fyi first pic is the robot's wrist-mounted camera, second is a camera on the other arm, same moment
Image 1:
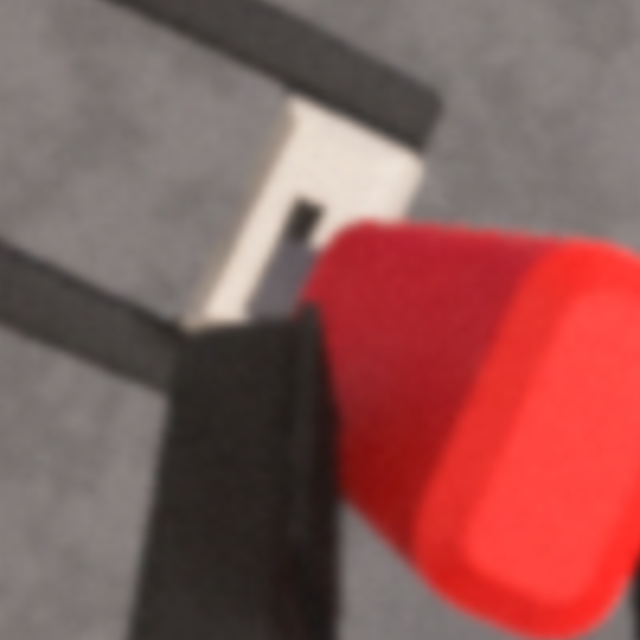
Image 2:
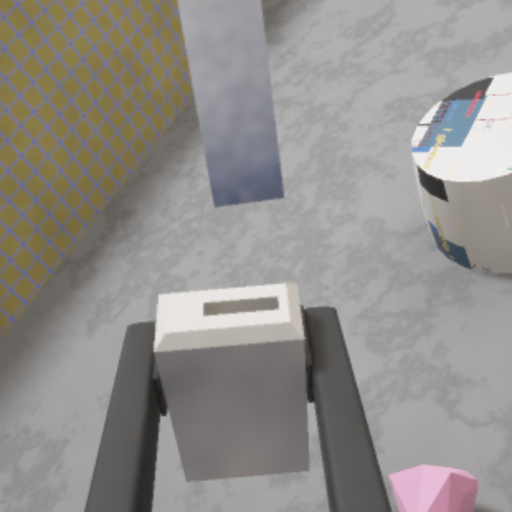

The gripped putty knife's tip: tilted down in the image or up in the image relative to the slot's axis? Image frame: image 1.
up
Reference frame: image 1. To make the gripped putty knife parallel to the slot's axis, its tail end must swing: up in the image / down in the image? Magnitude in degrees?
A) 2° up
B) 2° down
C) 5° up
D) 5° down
A
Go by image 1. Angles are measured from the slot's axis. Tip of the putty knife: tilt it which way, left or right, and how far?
10° to the right
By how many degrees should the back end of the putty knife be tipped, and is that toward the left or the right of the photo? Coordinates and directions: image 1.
10°, toward the left.
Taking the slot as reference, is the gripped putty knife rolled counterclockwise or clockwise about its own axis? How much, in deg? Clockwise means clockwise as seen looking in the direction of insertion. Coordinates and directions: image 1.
counterclockwise, 1°
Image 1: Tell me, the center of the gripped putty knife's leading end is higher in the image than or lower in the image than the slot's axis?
lower
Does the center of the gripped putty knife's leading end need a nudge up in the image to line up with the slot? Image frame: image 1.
yes
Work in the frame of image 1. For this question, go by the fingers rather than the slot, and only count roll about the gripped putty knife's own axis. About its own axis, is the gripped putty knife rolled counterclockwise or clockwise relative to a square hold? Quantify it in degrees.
clockwise, 30°
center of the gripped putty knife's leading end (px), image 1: x=259, y=295
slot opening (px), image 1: x=283, y=260
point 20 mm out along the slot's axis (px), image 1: x=267, y=259
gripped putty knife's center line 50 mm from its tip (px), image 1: x=314, y=321
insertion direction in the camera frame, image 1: [-0.01, 0.10, 0.99]
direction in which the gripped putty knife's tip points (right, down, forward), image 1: [-0.19, 0.06, 0.98]
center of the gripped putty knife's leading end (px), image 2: x=249, y=201
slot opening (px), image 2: x=241, y=306
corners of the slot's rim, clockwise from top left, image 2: x=203, y=302, x=278, y=295, x=279, y=309, x=203, y=316
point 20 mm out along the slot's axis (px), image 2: x=231, y=224
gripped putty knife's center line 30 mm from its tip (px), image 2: x=223, y=25
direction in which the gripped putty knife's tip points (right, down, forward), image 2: [0.12, 0.87, 0.48]
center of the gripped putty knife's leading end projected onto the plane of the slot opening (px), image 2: x=258, y=300
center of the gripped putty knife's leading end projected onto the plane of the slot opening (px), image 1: x=279, y=293
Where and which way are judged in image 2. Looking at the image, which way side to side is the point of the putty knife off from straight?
Right
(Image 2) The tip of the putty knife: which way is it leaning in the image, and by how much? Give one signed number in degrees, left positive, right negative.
-2°
